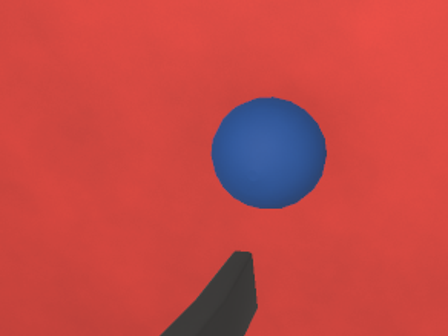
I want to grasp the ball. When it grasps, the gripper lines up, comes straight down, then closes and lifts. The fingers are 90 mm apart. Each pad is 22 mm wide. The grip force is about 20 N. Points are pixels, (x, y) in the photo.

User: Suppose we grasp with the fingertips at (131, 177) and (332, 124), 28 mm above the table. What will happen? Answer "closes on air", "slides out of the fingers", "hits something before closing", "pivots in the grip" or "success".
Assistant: success
